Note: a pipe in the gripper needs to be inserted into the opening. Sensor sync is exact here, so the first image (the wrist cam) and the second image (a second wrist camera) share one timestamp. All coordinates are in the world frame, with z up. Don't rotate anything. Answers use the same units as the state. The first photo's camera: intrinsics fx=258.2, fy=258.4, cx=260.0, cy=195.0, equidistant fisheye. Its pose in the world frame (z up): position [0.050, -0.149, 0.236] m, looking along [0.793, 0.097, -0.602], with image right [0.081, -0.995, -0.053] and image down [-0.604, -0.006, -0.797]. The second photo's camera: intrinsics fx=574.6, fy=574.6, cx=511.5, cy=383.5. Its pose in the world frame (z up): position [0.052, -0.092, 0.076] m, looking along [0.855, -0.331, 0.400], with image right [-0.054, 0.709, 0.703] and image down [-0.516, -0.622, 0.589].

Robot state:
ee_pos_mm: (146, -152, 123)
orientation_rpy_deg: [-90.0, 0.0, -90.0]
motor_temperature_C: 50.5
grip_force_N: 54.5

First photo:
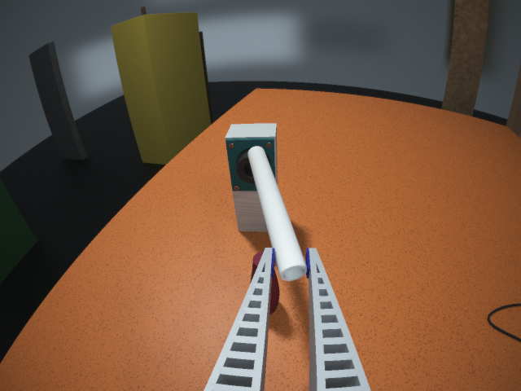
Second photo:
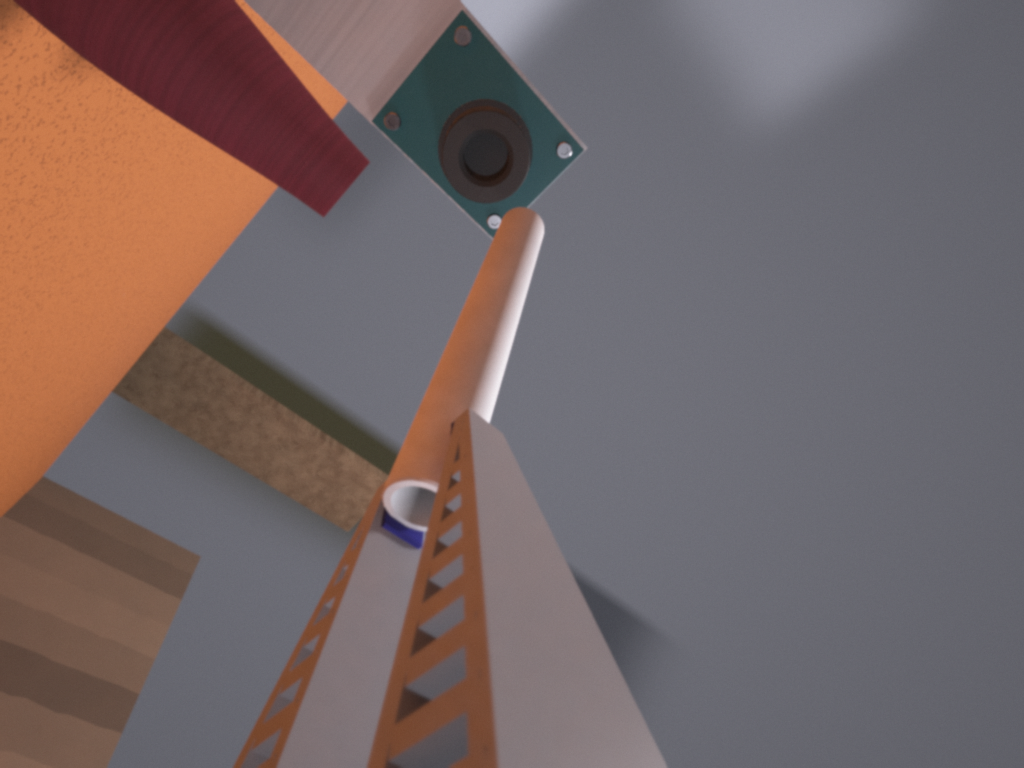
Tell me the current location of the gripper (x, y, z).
(146, -152, 123)
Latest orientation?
[-90.0, 0.0, -90.0]
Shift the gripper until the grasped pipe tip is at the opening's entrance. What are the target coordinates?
(156, -145, 99)
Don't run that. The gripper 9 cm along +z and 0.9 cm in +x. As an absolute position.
(155, -152, 213)
